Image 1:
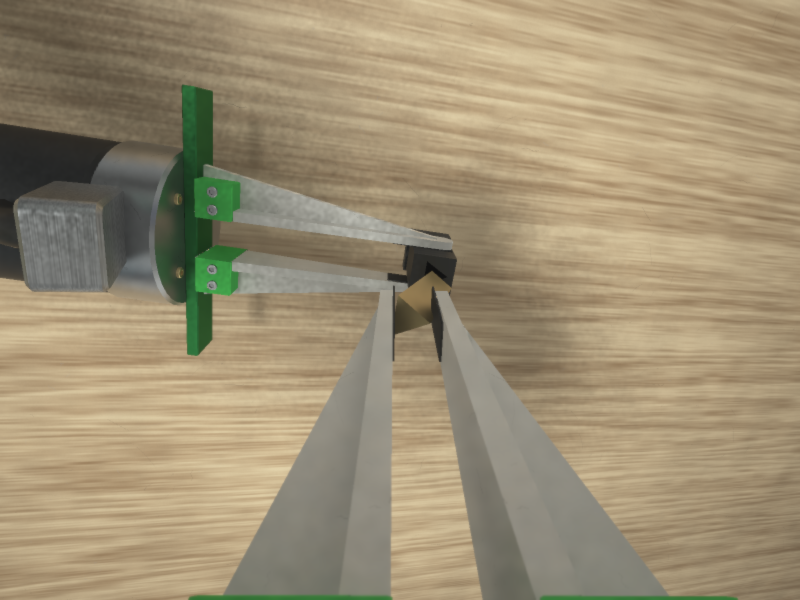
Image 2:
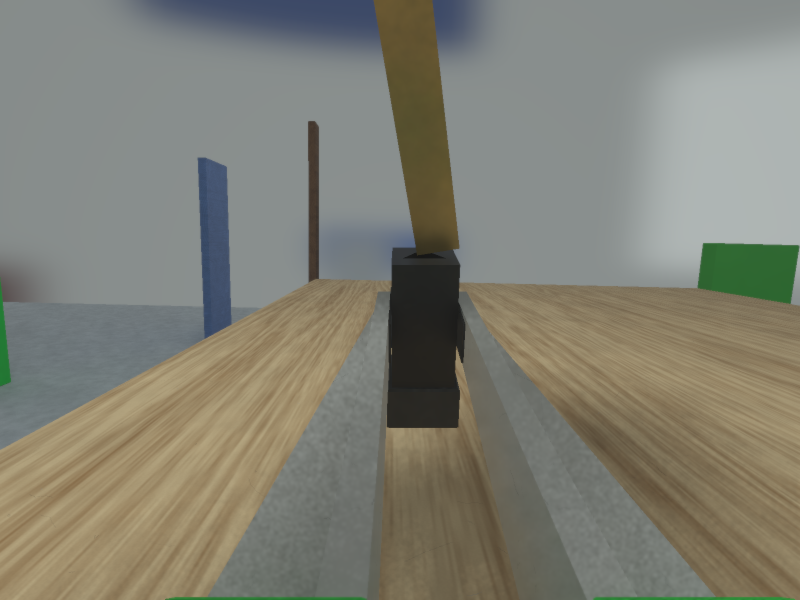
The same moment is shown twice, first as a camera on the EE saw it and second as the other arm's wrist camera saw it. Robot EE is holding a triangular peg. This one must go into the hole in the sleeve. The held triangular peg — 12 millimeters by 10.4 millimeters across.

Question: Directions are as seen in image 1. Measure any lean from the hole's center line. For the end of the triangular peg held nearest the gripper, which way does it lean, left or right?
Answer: left
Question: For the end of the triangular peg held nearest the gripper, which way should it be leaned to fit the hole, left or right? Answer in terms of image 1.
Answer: right
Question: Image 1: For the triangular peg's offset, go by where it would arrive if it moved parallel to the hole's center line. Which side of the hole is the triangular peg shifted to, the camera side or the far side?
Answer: The far side, 4.7 mm.
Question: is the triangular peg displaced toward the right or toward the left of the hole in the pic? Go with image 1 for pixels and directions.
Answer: toward the right
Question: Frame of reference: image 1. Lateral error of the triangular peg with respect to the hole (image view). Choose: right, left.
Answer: Right
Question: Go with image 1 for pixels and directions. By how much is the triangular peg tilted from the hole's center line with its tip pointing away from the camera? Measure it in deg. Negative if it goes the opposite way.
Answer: 15
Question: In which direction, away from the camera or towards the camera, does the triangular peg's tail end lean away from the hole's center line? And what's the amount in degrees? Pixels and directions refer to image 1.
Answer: 15° towards
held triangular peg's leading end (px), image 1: [436, 285]
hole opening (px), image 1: [432, 274]
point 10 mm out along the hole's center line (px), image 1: [434, 281]
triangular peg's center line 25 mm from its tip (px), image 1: [430, 292]
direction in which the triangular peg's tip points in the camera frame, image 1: [0.19, -0.15, 0.97]
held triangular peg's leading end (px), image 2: [437, 246]
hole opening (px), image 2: [423, 255]
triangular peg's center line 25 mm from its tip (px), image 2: [425, 159]
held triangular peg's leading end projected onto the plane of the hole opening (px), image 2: [437, 253]
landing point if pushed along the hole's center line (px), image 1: [436, 283]
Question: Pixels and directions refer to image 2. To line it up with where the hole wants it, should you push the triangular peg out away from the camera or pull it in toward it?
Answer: Pull in
